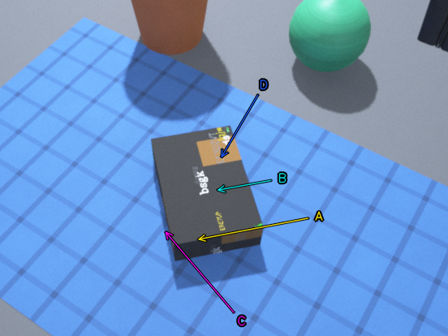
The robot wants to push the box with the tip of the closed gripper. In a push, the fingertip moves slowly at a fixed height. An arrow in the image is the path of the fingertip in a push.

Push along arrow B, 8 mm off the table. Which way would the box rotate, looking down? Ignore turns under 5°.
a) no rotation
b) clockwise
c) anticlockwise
a
